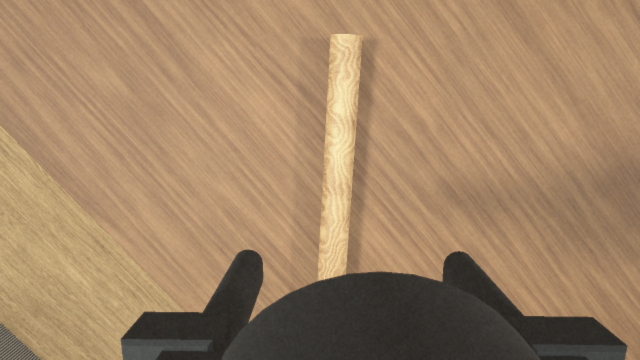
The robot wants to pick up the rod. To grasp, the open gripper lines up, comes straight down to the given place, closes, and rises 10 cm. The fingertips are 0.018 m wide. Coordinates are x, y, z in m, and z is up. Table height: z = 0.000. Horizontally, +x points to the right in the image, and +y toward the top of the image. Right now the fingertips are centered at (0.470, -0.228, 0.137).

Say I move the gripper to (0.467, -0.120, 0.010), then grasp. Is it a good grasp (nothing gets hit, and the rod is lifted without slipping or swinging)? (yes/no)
yes

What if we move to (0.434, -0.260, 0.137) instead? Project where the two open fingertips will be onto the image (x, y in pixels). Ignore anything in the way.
(179, 339) and (348, 341)

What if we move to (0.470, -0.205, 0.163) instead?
(248, 236) and (470, 238)
